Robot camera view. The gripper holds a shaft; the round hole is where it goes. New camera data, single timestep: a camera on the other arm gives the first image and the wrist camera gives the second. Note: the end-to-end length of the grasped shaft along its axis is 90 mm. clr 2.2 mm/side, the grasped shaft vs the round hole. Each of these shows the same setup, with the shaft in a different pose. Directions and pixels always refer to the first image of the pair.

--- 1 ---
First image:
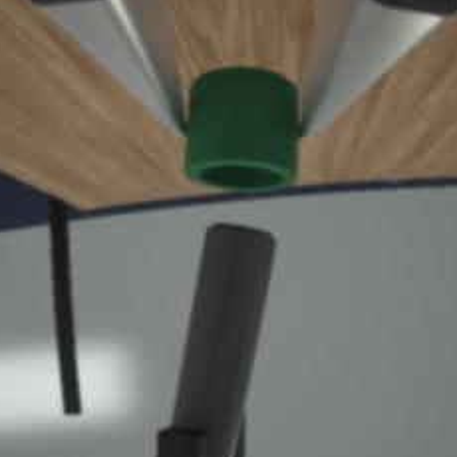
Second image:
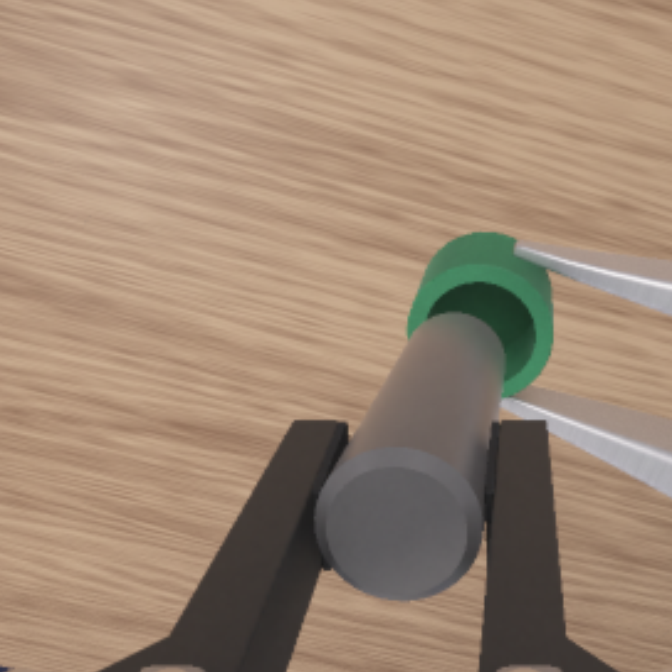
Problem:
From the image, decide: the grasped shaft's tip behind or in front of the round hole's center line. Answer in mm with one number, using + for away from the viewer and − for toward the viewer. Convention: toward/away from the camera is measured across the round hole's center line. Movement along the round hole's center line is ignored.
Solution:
4

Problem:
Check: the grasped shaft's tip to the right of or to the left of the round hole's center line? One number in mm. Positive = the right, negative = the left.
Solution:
1
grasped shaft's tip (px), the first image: (242, 229)
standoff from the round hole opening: 16 mm

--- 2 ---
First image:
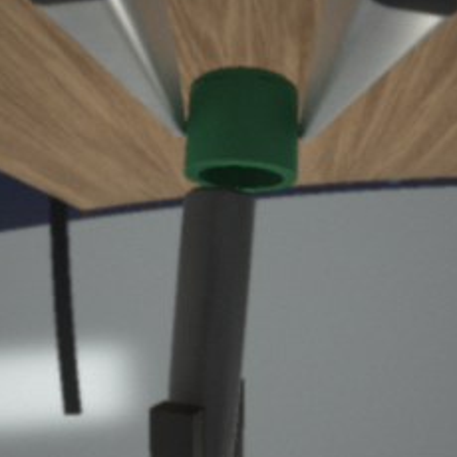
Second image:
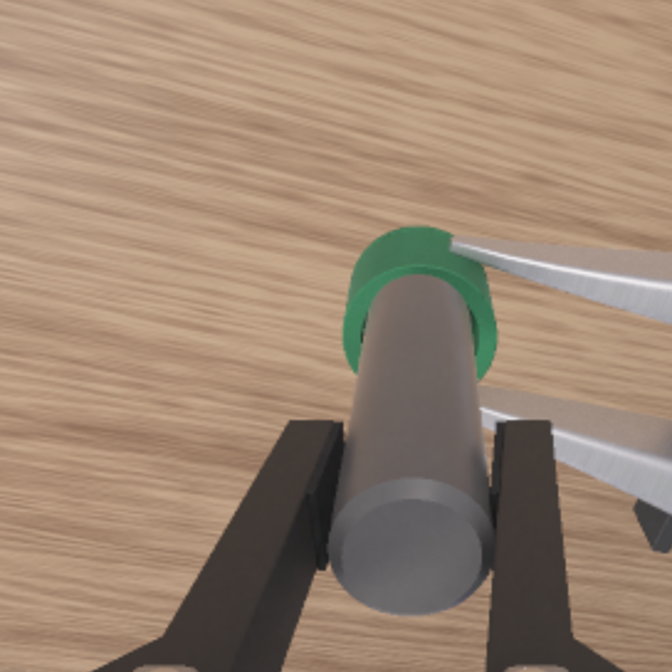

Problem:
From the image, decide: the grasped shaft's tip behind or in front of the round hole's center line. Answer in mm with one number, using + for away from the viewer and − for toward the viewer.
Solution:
2

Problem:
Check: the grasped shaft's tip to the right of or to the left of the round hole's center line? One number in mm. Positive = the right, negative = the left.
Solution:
-6
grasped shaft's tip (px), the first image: (220, 192)
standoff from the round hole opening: 5 mm

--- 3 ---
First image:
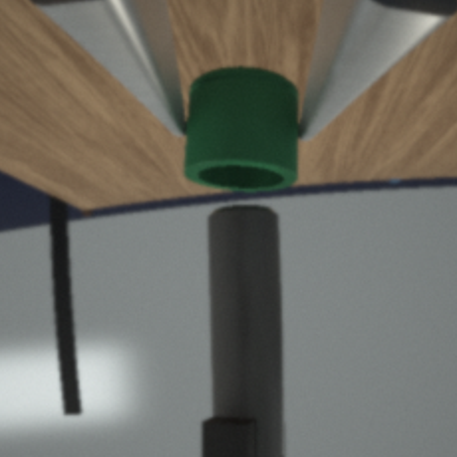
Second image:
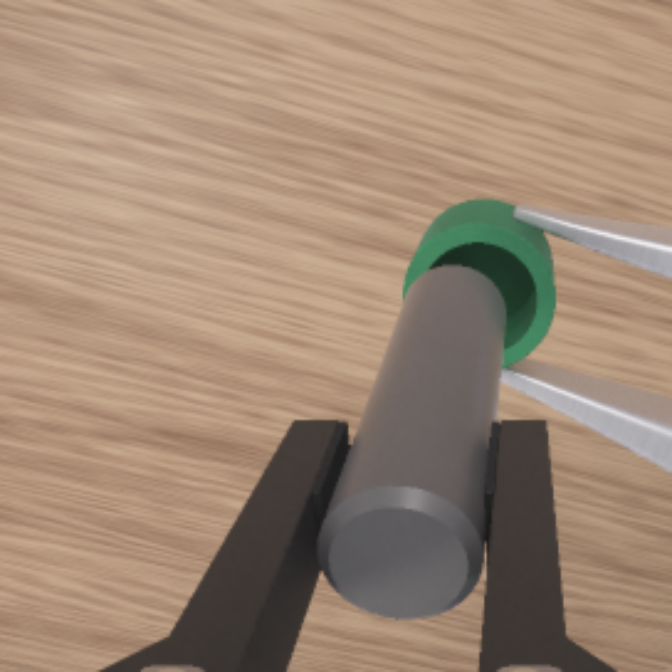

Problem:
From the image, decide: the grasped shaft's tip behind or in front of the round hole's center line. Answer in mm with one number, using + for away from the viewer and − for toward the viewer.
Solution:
5

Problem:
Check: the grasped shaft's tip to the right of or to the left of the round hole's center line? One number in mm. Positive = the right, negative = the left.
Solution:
1
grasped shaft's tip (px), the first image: (242, 211)
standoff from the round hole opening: 10 mm

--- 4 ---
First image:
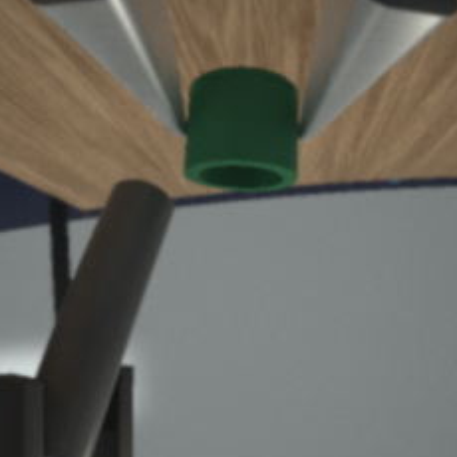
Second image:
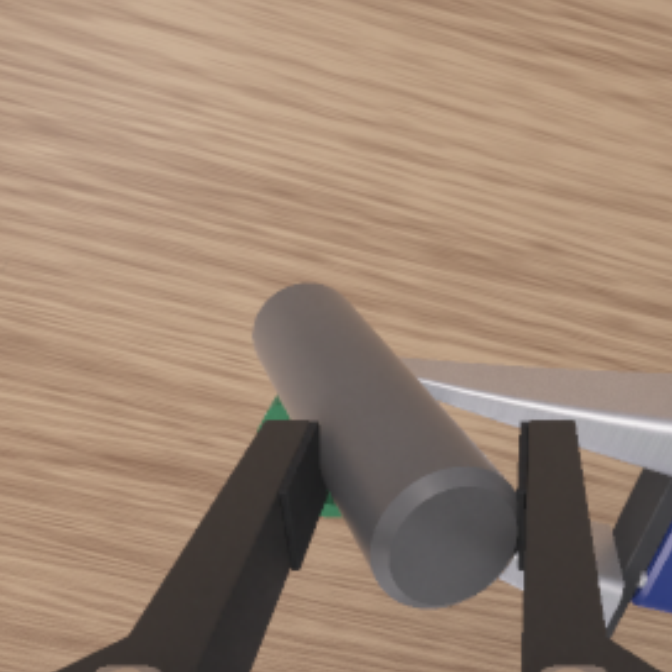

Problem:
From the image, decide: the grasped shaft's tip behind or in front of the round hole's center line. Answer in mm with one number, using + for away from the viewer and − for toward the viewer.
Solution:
16

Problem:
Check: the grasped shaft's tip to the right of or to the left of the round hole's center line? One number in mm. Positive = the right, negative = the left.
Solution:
-31
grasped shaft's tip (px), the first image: (144, 196)
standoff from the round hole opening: 4 mm

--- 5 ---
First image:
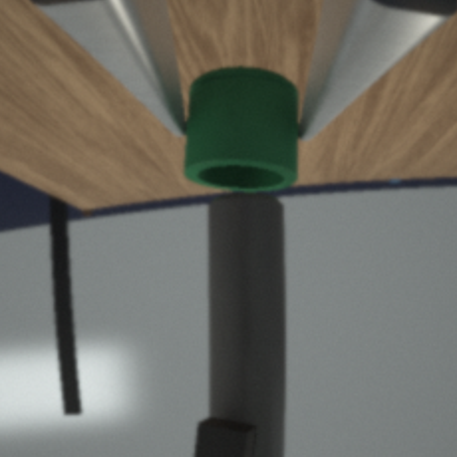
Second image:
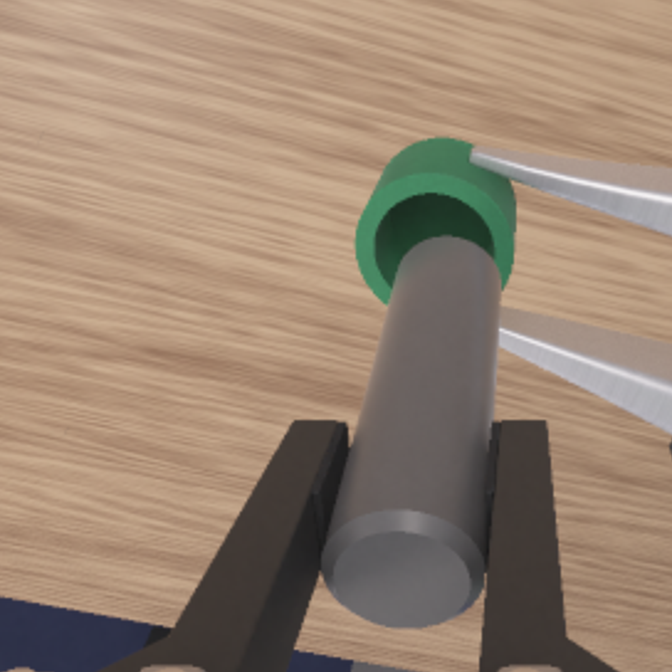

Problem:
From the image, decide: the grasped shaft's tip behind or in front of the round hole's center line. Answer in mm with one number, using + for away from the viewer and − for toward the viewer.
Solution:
-5

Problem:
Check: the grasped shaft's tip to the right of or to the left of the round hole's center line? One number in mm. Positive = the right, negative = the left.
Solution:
2
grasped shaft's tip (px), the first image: (245, 200)
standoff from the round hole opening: 8 mm

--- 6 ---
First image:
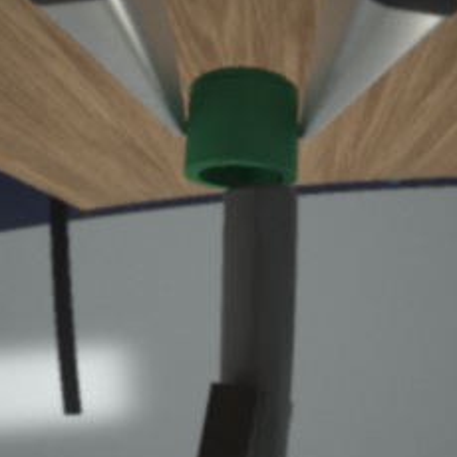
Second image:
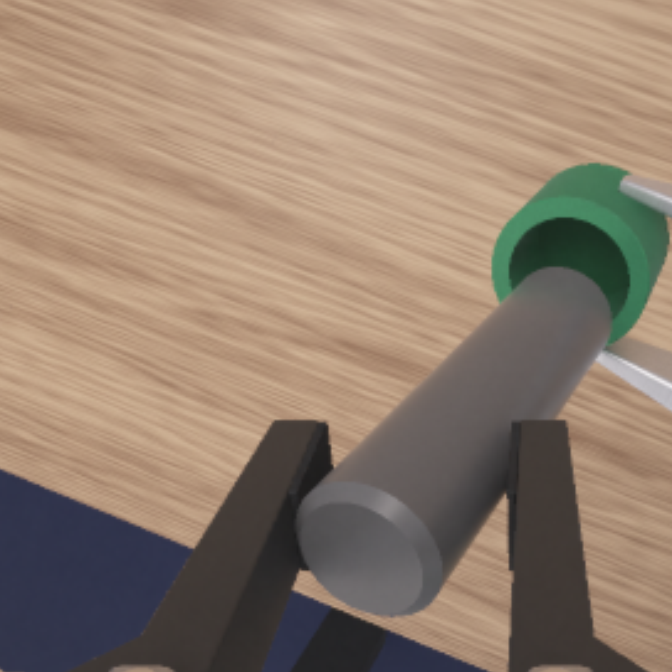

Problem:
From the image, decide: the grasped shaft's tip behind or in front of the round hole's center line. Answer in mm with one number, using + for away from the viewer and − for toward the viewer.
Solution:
-2

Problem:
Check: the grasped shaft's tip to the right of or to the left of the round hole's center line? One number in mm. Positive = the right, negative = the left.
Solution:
6
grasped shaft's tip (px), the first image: (261, 188)
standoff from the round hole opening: 4 mm
